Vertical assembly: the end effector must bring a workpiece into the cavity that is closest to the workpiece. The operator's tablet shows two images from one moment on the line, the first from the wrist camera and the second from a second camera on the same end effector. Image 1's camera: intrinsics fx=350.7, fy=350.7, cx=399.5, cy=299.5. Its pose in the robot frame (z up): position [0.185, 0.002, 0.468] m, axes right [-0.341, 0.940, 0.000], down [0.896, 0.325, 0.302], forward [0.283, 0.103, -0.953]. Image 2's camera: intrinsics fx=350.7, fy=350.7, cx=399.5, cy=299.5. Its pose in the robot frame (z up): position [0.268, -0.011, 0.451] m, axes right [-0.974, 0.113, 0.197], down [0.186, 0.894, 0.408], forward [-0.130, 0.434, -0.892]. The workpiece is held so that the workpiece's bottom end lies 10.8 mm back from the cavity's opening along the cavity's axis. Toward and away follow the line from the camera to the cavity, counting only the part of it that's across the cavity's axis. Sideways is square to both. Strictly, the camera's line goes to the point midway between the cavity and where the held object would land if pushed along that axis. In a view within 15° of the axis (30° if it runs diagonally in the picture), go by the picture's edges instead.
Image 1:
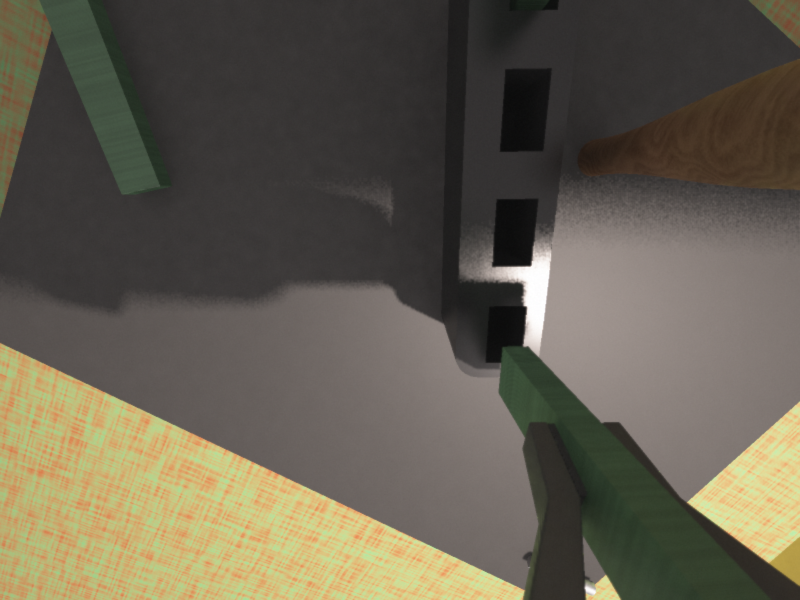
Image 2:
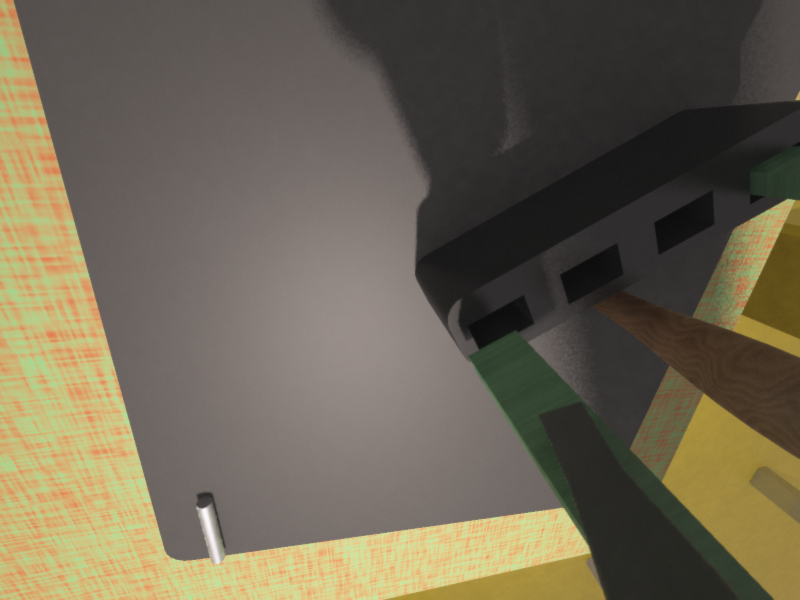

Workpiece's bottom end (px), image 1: (512, 369)
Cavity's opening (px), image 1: (505, 335)
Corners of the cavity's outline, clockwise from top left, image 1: (489, 306), (527, 305), (521, 362), (485, 363)
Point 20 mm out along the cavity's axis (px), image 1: (525, 361)
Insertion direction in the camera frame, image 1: [0.00, -0.30, 0.95]
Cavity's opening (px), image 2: (501, 324)
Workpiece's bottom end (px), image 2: (495, 351)
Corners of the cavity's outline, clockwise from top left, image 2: (467, 326), (523, 294), (534, 323), (480, 353)
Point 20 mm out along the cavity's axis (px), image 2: (531, 356)
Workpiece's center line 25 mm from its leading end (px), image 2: (538, 407)
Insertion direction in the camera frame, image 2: [-0.20, -0.41, 0.89]
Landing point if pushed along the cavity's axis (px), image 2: (481, 335)
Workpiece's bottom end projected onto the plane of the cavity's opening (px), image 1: (503, 355)
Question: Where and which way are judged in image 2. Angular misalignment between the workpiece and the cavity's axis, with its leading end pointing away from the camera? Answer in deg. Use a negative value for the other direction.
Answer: -3
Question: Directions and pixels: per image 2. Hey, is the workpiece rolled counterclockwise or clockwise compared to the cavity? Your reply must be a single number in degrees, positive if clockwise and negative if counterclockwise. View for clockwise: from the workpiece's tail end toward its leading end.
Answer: 1
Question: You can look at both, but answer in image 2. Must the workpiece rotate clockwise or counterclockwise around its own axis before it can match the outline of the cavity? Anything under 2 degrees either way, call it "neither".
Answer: neither
